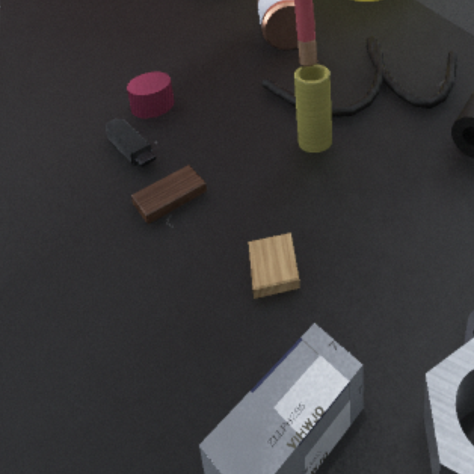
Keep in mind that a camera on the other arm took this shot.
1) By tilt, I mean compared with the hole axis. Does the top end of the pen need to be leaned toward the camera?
Yes
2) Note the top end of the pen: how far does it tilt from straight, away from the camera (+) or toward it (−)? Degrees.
7°
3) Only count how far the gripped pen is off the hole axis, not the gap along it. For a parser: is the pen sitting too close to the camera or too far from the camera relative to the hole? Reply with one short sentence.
It is too far from the camera.
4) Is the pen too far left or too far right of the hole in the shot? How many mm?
Left, 1.4 mm
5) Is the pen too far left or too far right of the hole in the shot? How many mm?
Left, 1.4 mm
